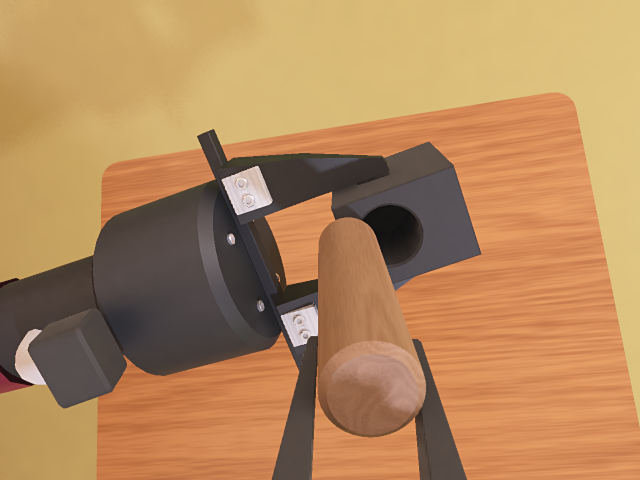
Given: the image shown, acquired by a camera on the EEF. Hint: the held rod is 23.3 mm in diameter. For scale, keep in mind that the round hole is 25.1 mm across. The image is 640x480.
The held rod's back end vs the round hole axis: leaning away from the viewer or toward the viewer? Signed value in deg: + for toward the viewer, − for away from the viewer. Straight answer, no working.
1
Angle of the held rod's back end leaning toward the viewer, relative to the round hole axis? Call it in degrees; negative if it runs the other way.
1
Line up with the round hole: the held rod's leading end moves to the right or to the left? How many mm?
Right, 17.0 mm
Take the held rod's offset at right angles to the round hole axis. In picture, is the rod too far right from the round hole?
No
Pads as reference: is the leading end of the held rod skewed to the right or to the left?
Left
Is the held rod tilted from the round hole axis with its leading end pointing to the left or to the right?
Left
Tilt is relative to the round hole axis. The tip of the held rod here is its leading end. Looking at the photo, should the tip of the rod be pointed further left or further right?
It should be pointed further right.
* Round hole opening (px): [389, 236]
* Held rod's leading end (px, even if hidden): [347, 244]
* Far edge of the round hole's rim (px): [393, 265]
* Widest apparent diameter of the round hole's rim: 63 px
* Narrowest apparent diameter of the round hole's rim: 59 px
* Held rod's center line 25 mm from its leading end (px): [350, 264]
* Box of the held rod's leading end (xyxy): [323, 221, 371, 267]
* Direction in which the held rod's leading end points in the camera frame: [0.00, -0.27, 0.96]
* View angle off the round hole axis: 18°
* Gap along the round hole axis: 2.4 mm
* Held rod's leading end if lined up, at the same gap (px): [389, 237]
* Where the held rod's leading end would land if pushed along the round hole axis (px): [347, 242]
